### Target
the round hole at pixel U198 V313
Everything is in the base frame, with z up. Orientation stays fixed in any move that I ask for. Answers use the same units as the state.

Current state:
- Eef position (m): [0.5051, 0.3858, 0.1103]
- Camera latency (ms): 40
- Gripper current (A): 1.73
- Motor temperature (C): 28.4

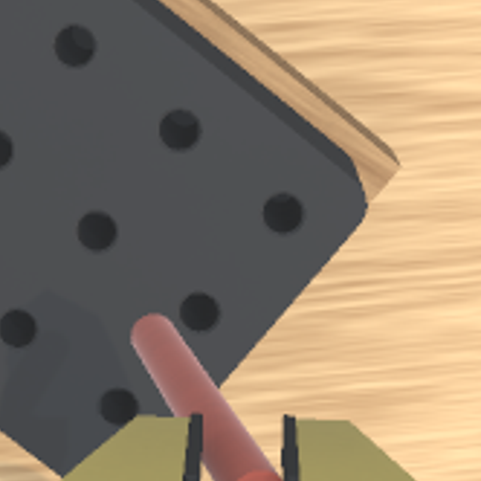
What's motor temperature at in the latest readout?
28.4 C
